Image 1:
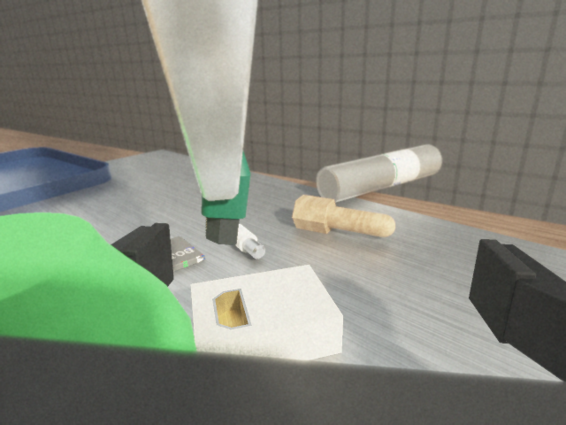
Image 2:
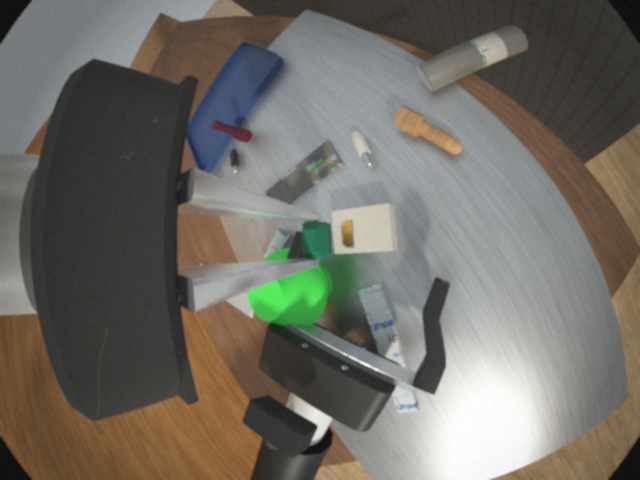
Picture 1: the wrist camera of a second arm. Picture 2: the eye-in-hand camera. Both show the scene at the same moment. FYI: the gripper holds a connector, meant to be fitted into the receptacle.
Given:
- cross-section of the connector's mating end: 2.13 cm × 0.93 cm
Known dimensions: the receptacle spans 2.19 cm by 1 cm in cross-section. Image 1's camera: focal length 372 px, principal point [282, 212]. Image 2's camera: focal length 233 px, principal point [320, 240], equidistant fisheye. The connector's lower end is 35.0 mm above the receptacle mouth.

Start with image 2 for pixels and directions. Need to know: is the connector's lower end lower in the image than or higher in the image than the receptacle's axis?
Lower
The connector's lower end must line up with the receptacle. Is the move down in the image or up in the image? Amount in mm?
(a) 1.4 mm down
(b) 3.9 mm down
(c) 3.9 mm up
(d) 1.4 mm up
c
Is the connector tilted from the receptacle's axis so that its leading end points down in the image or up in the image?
Up
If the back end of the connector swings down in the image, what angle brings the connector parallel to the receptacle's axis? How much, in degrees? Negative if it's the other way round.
-3.0
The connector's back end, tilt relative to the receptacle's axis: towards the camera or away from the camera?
Towards
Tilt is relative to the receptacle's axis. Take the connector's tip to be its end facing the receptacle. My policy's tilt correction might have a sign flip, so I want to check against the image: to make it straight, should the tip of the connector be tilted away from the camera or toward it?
The tip should be tilted toward the camera.
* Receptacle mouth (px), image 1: [230, 308]
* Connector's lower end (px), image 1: [220, 228]
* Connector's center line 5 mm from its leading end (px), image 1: [221, 215]
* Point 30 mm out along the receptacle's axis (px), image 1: [223, 237]
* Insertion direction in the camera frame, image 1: [0.03, 0.92, 0.38]
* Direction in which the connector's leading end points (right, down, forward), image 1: [-0.15, 0.90, 0.40]
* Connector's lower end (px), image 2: [325, 238]
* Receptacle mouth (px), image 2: [347, 234]
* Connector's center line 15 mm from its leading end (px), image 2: [317, 239]
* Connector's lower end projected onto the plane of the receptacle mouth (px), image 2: [346, 238]
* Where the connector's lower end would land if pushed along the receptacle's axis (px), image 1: [228, 315]
